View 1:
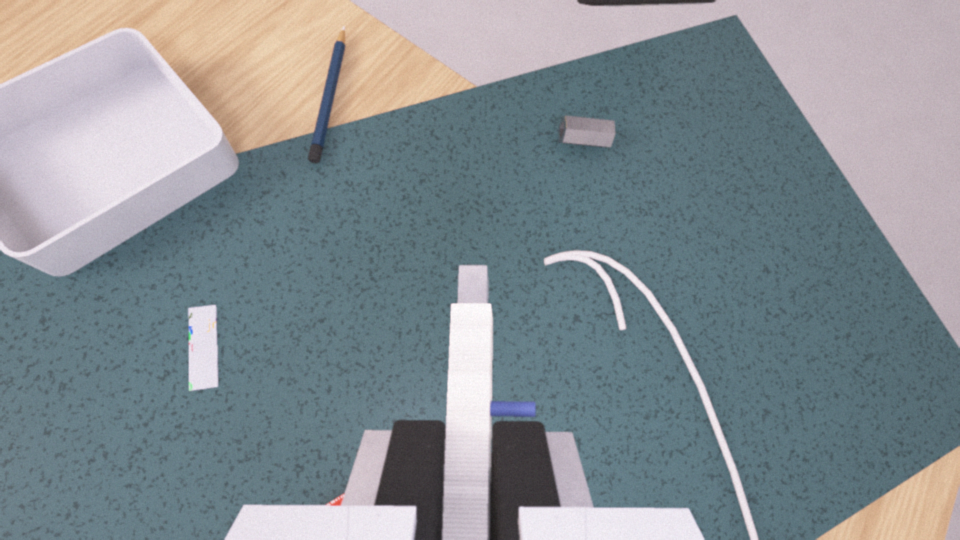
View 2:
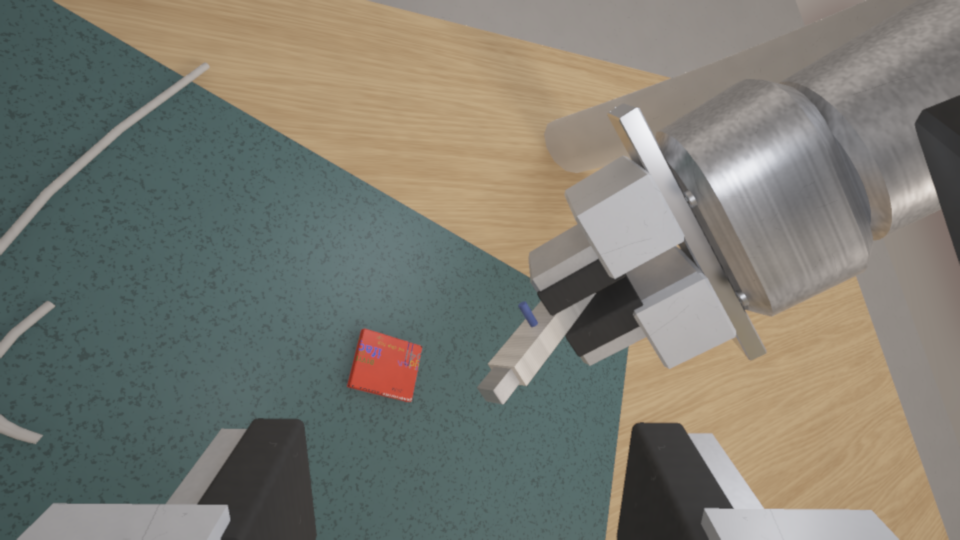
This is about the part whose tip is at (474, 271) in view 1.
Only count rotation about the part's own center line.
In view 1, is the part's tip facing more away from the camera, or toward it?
away
